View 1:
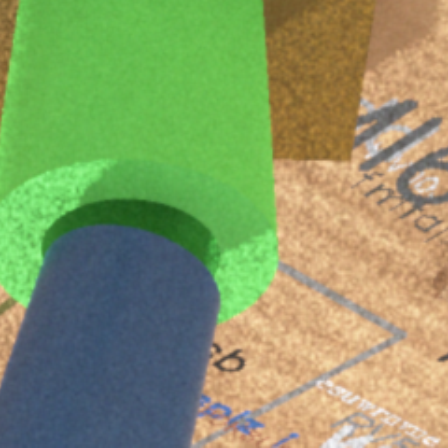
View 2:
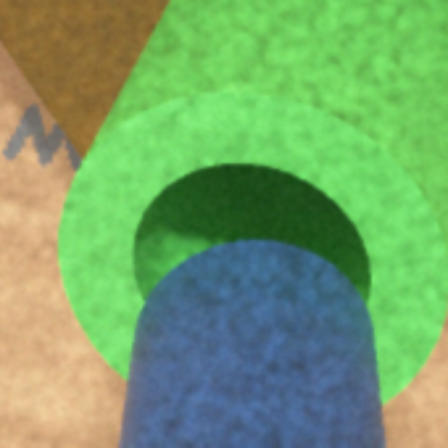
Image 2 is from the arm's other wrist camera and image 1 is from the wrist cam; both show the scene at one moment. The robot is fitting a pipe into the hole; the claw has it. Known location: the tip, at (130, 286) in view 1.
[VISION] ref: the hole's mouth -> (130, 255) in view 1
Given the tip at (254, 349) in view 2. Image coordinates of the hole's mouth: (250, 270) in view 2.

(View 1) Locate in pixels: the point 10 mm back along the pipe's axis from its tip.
(104, 378)

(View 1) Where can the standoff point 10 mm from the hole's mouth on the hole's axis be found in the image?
(126, 346)

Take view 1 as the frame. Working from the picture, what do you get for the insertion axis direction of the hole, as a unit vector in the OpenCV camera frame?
[0.07, -0.67, 0.74]

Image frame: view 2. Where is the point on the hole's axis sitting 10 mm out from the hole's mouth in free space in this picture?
(222, 355)

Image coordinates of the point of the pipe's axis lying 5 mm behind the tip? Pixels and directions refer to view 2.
(253, 391)

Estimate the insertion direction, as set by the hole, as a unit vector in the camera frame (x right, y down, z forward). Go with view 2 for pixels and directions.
[0.15, -0.33, 0.93]

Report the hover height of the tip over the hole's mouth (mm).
5.5

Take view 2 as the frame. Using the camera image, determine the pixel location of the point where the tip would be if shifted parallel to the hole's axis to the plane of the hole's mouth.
(268, 302)

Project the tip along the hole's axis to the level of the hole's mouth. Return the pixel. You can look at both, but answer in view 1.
(132, 237)

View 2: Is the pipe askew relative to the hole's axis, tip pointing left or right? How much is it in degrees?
9° left

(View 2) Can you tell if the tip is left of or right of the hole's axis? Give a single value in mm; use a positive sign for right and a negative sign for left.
+1.9

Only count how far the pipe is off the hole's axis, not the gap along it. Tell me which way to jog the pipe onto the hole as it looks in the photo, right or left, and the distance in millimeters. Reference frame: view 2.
Left, 1.9 millimeters

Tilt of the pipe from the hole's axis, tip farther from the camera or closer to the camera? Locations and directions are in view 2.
farther

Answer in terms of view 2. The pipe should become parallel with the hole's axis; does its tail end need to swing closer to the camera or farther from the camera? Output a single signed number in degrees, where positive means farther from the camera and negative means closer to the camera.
+6

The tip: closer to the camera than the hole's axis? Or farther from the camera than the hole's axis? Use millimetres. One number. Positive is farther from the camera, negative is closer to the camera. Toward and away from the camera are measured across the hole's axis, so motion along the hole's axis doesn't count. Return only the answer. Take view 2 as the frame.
+2.2
